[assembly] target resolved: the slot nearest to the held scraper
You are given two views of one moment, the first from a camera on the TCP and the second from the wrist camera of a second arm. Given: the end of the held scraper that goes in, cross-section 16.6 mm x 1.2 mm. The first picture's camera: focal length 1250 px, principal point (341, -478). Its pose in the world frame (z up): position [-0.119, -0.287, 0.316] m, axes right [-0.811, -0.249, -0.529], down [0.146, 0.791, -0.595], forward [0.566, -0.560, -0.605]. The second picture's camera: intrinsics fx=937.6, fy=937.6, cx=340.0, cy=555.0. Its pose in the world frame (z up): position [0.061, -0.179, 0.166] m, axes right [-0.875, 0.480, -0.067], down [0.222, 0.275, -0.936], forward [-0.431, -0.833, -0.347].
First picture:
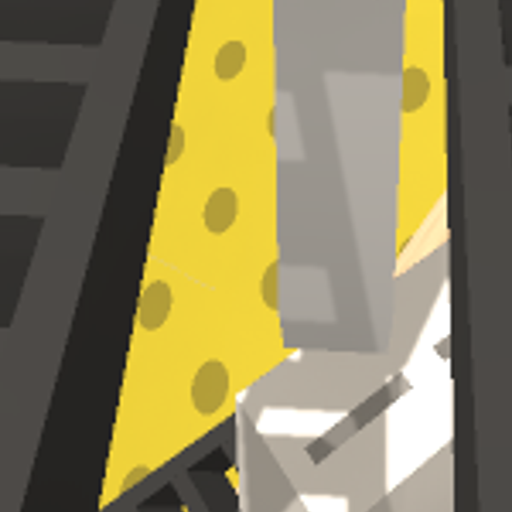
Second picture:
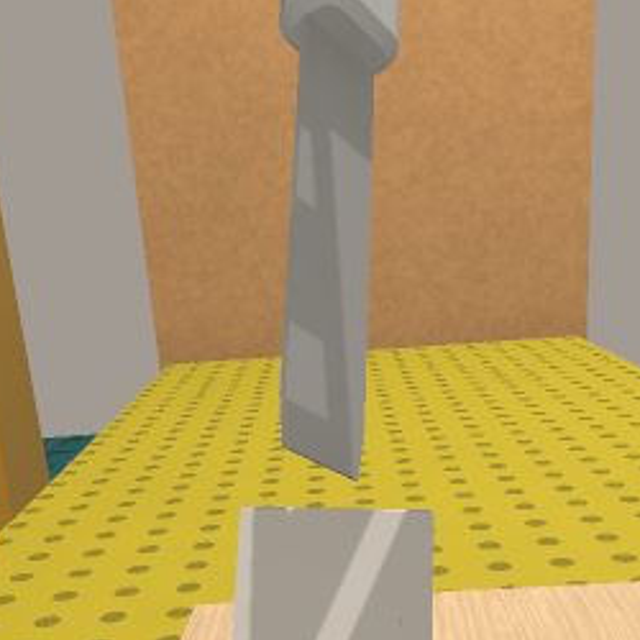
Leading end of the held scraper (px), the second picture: (321, 464)
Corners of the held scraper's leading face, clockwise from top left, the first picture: (284, 343), (386, 349), (386, 354), (284, 348)
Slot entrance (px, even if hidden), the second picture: (352, 541)
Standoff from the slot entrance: 11.0 mm
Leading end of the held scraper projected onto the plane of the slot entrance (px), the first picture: (335, 395)
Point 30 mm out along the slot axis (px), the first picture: (363, 282)
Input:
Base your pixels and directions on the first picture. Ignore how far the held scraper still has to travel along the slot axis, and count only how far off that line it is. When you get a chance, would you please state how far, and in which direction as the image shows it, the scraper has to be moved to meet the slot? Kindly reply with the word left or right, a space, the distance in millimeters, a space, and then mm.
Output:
right 3.8 mm
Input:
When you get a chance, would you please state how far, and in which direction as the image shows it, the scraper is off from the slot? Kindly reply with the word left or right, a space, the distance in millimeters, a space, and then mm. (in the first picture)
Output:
left 3.8 mm
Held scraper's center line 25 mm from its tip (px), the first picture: (336, 233)
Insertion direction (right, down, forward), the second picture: [-0.03, 0.95, -0.30]
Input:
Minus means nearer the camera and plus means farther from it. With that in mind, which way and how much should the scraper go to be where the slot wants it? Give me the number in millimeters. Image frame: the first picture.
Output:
-2.9 mm
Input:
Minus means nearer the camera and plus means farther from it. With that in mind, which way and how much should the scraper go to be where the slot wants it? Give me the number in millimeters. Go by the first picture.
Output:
-2.9 mm
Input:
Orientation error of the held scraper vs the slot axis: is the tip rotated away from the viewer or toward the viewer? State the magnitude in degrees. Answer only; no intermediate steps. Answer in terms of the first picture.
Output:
0°
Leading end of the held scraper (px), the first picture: (335, 349)
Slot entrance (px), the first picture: (360, 417)
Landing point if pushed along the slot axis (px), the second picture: (318, 538)
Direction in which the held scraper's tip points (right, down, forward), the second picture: [-0.03, 0.95, -0.30]
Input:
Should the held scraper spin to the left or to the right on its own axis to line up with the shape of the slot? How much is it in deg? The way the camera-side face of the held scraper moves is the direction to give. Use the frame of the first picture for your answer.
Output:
40° right
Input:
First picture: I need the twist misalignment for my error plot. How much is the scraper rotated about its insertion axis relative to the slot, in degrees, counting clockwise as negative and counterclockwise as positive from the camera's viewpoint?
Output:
-40°
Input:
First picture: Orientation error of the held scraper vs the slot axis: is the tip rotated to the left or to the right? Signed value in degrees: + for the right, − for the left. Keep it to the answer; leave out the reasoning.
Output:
0
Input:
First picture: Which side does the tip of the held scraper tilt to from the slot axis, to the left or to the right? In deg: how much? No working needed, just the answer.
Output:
0°
